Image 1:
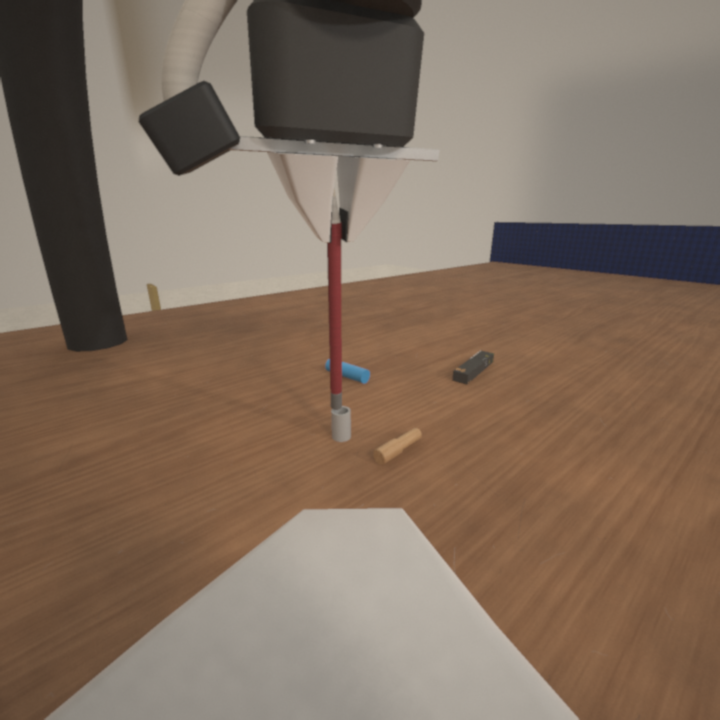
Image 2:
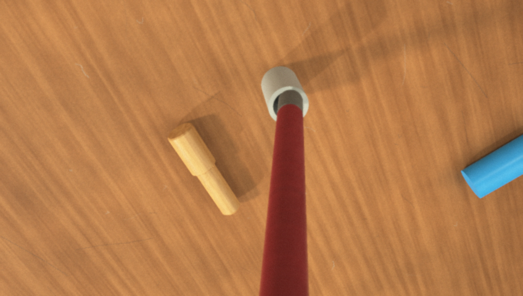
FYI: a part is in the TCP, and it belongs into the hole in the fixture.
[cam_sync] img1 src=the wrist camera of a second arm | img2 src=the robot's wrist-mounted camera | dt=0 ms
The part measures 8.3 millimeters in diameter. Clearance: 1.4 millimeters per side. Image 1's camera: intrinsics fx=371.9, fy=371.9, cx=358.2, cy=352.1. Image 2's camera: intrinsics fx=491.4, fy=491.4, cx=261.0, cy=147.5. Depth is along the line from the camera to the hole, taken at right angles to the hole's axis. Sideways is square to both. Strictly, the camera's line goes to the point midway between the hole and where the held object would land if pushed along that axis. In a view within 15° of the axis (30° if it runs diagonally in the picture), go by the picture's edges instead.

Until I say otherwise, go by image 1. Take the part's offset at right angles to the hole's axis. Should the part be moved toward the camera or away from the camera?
away from the camera
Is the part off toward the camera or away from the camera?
toward the camera
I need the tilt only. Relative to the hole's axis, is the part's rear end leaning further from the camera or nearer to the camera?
nearer
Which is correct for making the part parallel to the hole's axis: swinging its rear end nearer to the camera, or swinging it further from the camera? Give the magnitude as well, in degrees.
further, 10 degrees
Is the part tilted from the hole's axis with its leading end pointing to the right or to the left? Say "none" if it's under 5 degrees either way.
none
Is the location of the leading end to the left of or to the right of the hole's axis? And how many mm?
left, 3.4 mm
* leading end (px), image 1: (336, 407)
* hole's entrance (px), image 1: (340, 410)
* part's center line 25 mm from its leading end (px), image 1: (335, 379)
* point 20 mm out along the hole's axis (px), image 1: (340, 386)
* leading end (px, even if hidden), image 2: (290, 100)
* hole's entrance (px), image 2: (288, 105)
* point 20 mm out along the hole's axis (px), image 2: (298, 130)
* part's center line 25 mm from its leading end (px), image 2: (289, 129)
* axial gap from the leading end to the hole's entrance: 3.4 mm
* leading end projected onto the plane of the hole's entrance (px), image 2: (289, 96)
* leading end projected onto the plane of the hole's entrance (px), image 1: (336, 411)
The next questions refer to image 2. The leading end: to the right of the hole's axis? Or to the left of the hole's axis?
right
